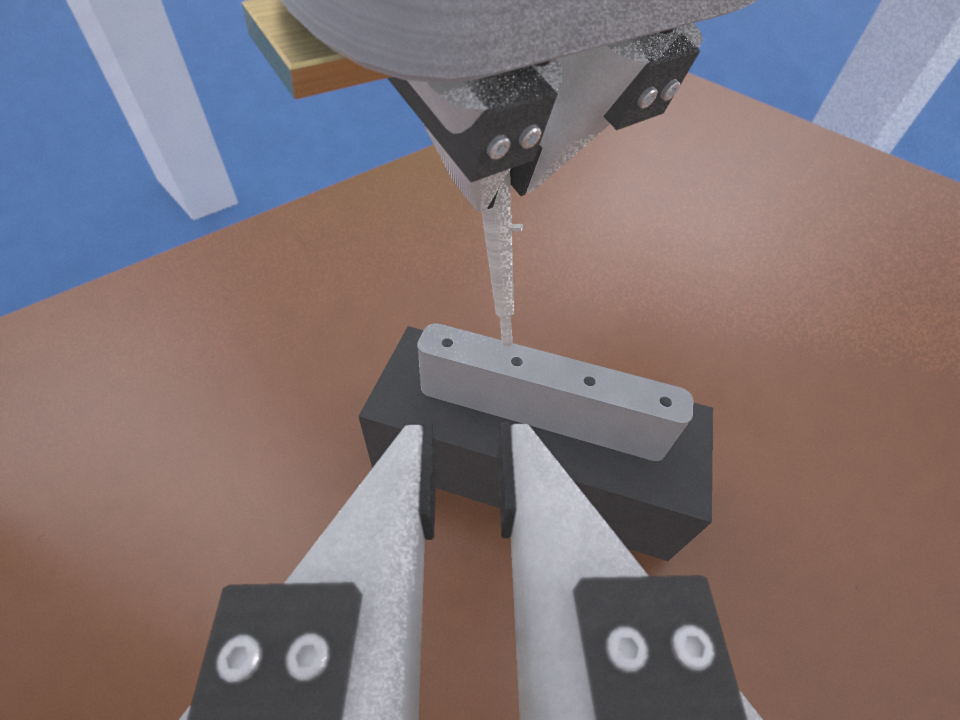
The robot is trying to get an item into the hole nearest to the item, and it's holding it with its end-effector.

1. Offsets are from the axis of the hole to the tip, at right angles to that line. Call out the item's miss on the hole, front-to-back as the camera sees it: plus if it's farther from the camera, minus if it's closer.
+2.5 mm
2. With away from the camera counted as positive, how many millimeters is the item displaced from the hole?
2.5 mm
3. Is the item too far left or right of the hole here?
left
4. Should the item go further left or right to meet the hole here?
right
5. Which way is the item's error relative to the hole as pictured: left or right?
Left
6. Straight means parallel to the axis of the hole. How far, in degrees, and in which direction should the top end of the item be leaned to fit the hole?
10° to the right
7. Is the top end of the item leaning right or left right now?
Left
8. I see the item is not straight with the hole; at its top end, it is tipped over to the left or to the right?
It is tipped to the left.
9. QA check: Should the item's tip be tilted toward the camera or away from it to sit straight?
The tip should be tilted 10° away from the camera.
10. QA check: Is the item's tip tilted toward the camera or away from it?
The tip is tilted 10° toward the camera.
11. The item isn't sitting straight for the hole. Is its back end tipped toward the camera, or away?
Away
